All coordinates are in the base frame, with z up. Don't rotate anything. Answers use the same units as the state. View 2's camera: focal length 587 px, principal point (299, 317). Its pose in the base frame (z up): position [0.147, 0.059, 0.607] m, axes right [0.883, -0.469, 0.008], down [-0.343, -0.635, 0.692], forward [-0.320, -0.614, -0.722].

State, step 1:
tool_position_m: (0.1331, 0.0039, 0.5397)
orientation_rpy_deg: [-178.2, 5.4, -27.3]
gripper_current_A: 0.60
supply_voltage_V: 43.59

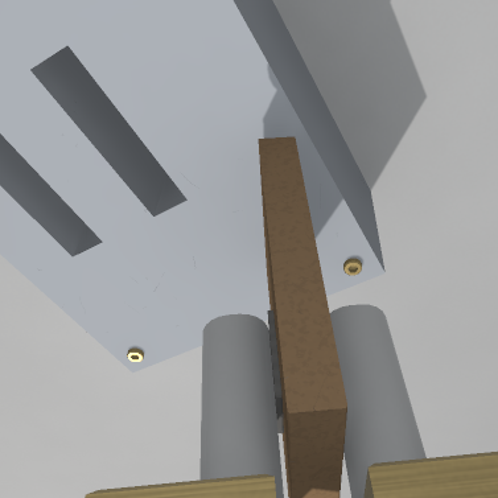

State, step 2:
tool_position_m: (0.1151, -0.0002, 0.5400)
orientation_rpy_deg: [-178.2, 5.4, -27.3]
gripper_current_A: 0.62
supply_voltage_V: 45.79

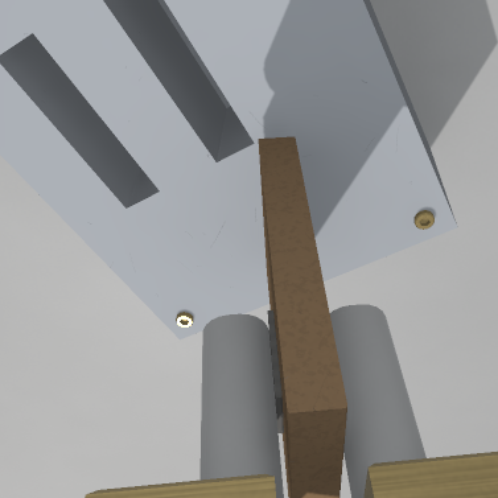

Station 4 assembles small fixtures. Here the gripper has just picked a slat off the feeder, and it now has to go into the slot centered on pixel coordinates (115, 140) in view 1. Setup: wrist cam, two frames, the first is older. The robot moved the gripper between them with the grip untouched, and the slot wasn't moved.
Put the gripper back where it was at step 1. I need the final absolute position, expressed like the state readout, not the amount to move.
(0.1331, 0.0039, 0.5397)

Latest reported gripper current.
0.62 A
